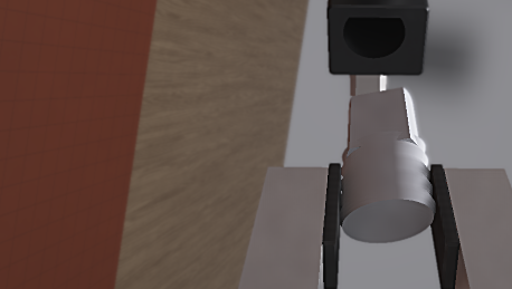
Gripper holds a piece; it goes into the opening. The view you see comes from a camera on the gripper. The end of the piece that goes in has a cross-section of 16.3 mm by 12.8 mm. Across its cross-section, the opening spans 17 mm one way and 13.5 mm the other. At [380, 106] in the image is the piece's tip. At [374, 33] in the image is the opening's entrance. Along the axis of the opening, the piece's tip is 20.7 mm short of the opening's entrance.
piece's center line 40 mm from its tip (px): [386, 207]
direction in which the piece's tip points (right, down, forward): [0.01, -0.46, 0.89]
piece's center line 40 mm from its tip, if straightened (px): [385, 236]
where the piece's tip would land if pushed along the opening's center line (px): [378, 58]

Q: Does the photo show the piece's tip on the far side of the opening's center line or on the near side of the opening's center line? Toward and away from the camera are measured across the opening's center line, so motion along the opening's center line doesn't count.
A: far side

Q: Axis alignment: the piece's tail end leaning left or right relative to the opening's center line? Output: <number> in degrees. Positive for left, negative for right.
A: -0.5

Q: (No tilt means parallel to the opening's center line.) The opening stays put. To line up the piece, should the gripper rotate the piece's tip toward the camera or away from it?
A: Rotate the tip 11.4° toward the camera.

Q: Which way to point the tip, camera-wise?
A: Toward the camera.

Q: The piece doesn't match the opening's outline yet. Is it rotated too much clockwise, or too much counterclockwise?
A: It's rotated too much counterclockwise.

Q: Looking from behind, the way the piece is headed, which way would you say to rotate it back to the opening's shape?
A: Clockwise.
